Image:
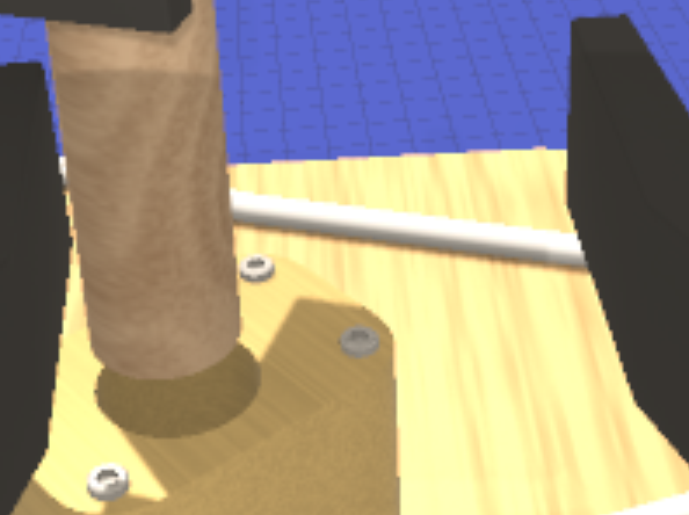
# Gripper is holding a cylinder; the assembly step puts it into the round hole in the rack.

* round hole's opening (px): [178, 381]
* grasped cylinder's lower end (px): [165, 331]
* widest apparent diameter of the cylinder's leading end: 152 px
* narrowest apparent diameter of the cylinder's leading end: 92 px
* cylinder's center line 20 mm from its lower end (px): [149, 185]
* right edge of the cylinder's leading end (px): [241, 321]
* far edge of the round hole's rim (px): [172, 331]
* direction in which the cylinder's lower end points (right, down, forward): [0.05, 0.89, 0.45]
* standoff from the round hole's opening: 7.3 mm
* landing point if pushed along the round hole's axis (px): [171, 380]
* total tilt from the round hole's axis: 0 degrees
